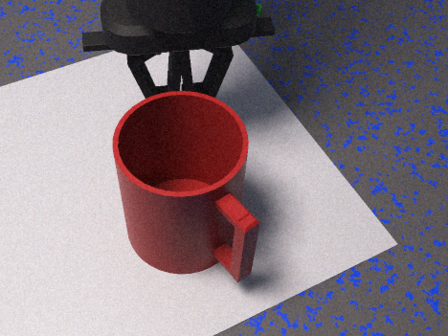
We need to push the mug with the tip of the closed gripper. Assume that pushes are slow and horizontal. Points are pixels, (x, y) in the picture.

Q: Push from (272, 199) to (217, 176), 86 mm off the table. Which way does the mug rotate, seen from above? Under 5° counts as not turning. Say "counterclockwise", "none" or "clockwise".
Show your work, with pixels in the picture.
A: In the picture, it goes mostly left.
The center of mass is at (187, 197). Projected to the push's height, it's at (186, 160).
The push's line passes through the center of mass.
Pushing left, through the center of mass, slides it with almost no turn.
Answer: none
